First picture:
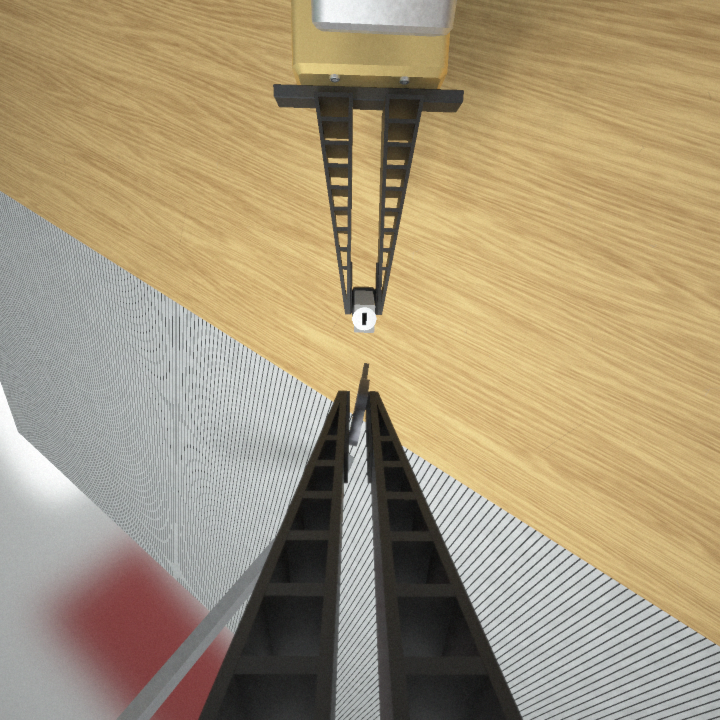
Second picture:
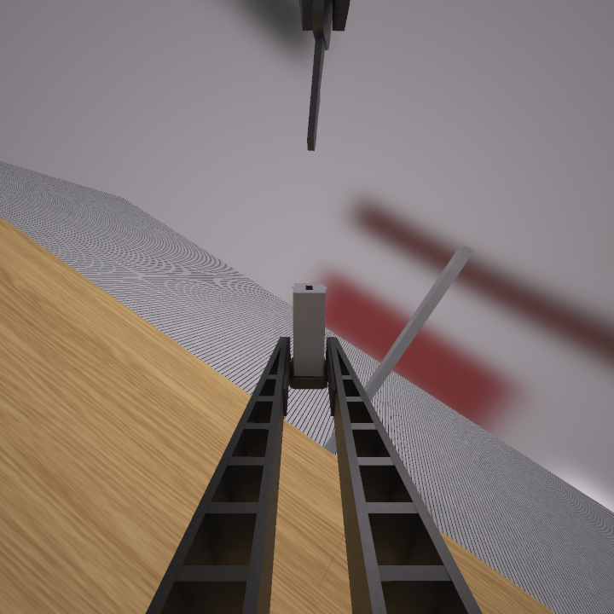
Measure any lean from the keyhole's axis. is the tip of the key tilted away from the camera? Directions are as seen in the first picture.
yes
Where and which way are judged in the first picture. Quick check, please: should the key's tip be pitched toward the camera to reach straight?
Yes
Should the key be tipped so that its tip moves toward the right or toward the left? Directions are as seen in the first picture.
Its tip should move toward the left.
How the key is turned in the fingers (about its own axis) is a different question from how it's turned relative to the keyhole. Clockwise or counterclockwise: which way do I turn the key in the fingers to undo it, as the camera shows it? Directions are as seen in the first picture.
counterclockwise
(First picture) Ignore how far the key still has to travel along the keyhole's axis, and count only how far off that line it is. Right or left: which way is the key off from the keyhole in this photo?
It's off to the left.
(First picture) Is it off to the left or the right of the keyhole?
left
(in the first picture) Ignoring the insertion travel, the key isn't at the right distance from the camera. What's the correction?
Bring it closer to the camera.
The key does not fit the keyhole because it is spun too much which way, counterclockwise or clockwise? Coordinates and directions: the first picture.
clockwise
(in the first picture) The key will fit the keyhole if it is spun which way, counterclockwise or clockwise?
counterclockwise
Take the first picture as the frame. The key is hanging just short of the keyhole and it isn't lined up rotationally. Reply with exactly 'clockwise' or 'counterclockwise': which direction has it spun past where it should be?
clockwise
